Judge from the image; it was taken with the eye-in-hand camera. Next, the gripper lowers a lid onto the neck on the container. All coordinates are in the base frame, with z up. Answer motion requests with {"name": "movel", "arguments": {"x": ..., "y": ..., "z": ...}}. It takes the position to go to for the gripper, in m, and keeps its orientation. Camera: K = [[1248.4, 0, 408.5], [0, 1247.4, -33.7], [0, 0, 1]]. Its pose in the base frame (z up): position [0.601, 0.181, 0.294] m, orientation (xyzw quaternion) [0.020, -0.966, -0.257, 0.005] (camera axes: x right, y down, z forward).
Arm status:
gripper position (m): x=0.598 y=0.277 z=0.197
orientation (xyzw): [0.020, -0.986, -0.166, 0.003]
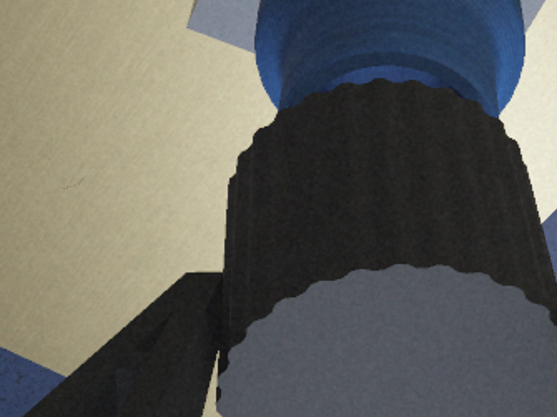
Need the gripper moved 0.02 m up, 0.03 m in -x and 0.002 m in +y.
{"name": "movel", "arguments": {"x": 0.568, "y": 0.279, "z": 0.217}}
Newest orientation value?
[0.020, -0.986, -0.166, 0.003]
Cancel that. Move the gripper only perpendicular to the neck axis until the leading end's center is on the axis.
{"name": "movel", "arguments": {"x": 0.597, "y": 0.278, "z": 0.197}}
